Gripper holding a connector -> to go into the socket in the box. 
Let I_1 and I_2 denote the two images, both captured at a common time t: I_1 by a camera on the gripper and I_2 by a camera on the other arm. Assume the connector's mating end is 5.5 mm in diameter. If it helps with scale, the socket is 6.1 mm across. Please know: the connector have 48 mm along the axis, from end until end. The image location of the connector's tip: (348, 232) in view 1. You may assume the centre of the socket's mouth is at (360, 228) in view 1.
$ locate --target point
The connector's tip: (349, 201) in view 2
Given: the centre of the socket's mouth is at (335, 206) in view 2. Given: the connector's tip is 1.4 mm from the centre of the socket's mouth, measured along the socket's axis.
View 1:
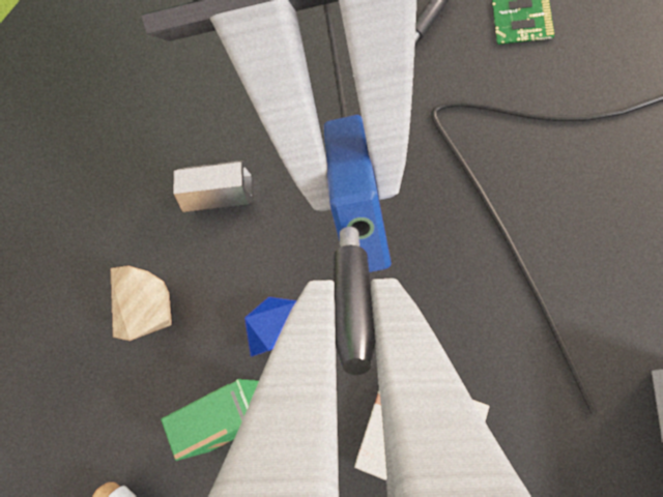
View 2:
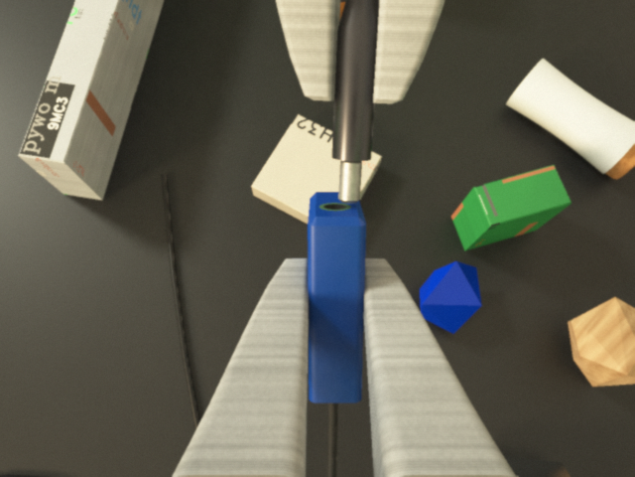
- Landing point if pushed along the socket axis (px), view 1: (348, 229)
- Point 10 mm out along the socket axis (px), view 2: (335, 167)
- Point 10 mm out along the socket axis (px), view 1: (363, 249)
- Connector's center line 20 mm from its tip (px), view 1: (351, 280)
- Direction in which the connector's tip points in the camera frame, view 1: [-0.02, -0.65, 0.76]
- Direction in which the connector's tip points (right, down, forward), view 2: [-0.04, 0.96, 0.26]
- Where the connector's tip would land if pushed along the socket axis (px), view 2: (348, 207)
